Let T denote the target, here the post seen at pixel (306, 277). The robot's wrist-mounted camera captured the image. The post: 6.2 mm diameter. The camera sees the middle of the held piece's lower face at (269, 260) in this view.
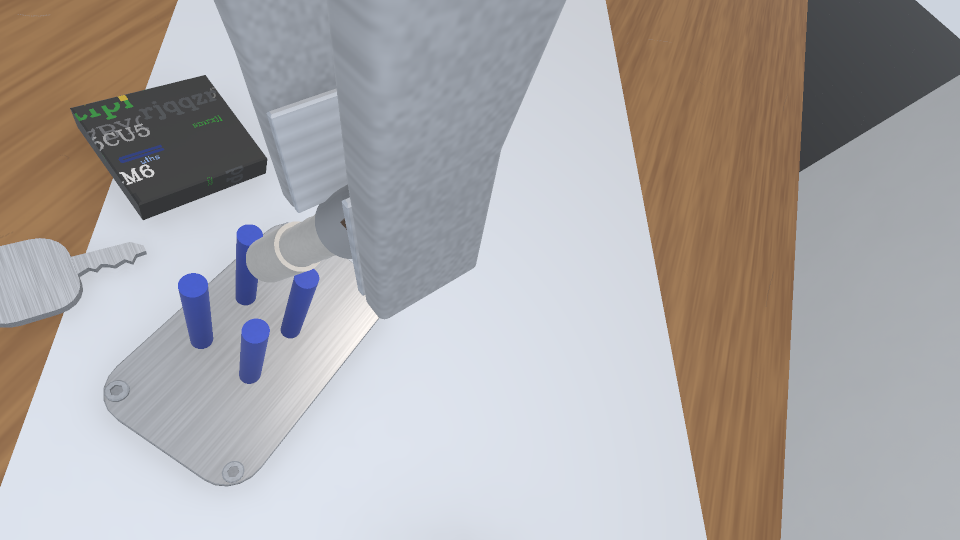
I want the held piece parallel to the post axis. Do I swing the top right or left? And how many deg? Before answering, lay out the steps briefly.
Lower end at (269, 260)
30 mm back along its center line: (325, 235)
If it were straight, that would be at (278, 194)
The difference has a component of 54.2 px right
At about 5.47 px/mm, that's 54.2 / 5.47 = 9.9 mm
Its top leans asin(9.9 / 30) = 19° that way, so its lower end points left
Final answer: 19 deg left
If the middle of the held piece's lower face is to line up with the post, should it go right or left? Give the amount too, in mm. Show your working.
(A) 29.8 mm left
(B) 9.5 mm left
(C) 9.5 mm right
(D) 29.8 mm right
Lower end at (269, 260), post at (306, 277)
Gap along the axis ≈ 7.6 mm
Pushed straight on, it lands at (267, 272)
Its miss has a component of 39.6 px left
Scale that way ≈ 4.16 px/mm
Offset = 39.6 / 4.16 = 9.5 mm
Final answer: C
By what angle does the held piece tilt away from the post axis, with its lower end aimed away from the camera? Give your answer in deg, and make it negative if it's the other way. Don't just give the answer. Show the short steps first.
Lower end at (269, 260)
30 mm back along its center line: (325, 235)
If it were straight, that would be at (278, 194)
The difference has a component of 23.2 px towards the camera
At about 4.43 px/mm, that's 23.2 / 4.43 = 5.2 mm
Its top leans asin(5.2 / 30) = 10° that way, so its lower end points away from the camera
Final answer: 10
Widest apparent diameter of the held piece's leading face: 47 px
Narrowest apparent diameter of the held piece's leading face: 44 px
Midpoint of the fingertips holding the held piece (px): (376, 226)
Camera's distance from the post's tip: 13.9 cm
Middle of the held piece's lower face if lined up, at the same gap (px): (310, 265)
